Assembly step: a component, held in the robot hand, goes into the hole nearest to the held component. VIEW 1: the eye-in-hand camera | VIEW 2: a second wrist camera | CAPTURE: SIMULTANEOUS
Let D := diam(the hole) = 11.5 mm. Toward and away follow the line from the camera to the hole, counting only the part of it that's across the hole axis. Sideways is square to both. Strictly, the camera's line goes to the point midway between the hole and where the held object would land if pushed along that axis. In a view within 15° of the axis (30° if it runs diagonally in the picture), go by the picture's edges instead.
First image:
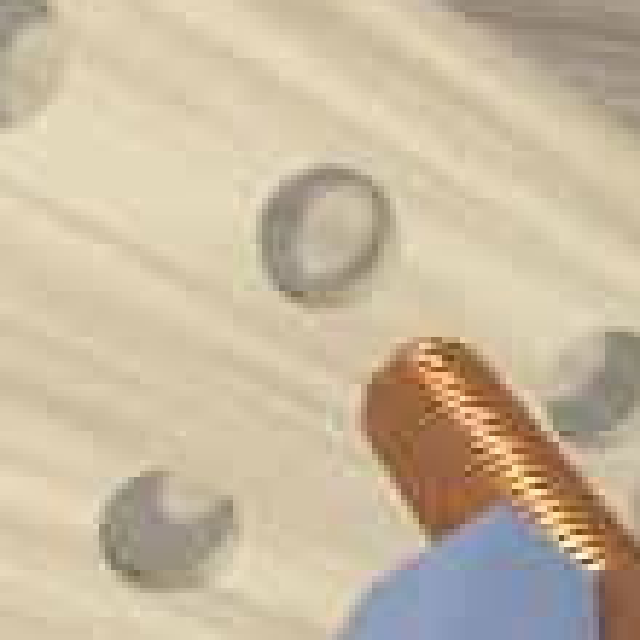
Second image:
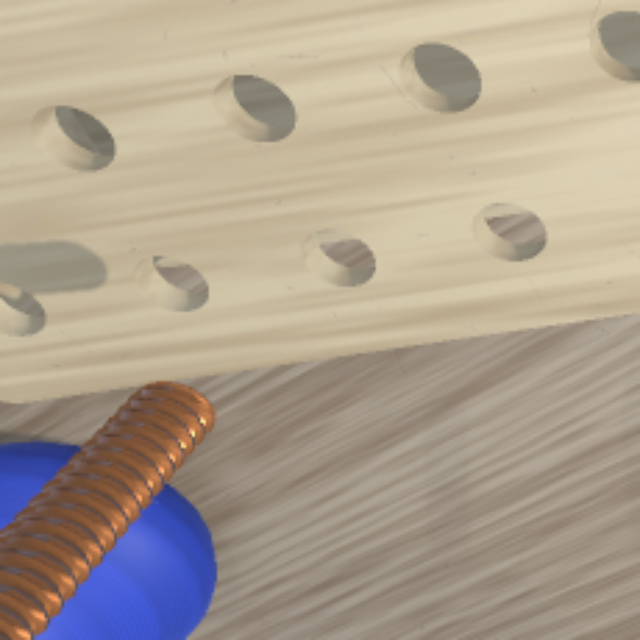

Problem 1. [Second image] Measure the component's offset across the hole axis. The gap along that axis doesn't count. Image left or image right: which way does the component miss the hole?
Image left
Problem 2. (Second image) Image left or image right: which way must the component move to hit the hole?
Image right
